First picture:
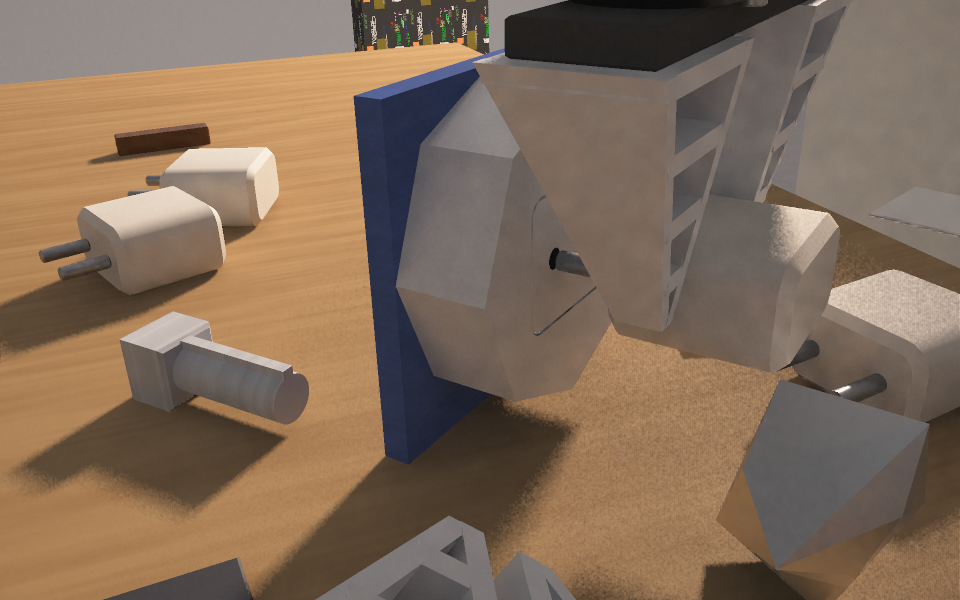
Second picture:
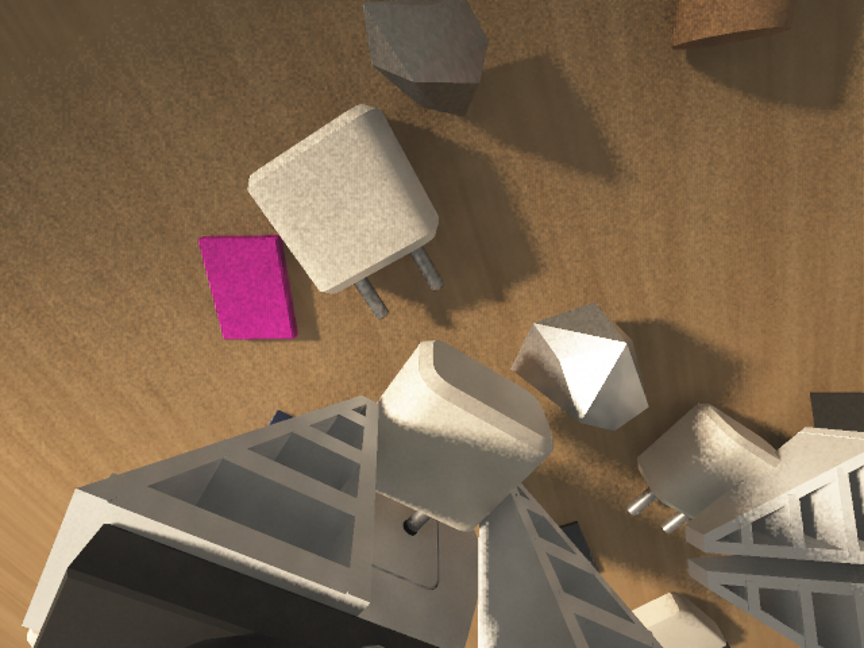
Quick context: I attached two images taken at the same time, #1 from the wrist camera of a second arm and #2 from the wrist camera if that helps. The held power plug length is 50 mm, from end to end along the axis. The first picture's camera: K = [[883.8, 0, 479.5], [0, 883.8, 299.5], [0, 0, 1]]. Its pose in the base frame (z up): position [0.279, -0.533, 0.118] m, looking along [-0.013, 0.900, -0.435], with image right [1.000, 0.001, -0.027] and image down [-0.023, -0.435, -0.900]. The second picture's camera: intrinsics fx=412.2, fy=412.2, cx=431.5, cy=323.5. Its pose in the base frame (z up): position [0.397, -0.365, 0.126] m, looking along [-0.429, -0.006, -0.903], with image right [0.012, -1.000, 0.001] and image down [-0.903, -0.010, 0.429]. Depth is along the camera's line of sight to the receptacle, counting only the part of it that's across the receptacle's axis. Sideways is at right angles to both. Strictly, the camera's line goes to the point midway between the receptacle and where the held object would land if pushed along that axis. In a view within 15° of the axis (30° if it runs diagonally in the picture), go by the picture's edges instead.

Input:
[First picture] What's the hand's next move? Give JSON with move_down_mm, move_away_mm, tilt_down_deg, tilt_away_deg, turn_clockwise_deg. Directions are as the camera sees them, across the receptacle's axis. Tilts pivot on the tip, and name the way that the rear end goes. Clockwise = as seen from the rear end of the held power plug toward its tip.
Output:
{"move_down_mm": -0.1, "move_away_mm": 0.1, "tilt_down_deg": 0, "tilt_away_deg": 0, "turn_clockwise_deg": 0}
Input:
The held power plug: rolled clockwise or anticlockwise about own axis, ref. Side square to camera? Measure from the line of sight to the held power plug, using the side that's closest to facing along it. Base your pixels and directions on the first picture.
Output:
Anticlockwise
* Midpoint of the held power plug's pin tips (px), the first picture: [579, 245]
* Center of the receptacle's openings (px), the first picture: [575, 243]
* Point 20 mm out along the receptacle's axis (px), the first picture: [660, 261]
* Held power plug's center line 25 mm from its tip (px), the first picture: [687, 267]
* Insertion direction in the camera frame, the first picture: [-0.84, -0.22, 0.50]
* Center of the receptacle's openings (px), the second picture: [381, 514]
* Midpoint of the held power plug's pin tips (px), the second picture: [383, 512]
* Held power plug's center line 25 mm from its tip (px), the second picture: [432, 455]
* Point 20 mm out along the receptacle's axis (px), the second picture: [419, 470]
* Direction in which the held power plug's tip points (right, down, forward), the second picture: [-0.55, 0.75, 0.36]
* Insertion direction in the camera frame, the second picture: [-0.55, 0.75, 0.36]
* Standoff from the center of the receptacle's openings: 1.0 mm
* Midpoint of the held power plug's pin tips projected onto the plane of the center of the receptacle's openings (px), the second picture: [381, 514]
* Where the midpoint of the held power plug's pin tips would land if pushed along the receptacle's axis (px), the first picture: [574, 244]
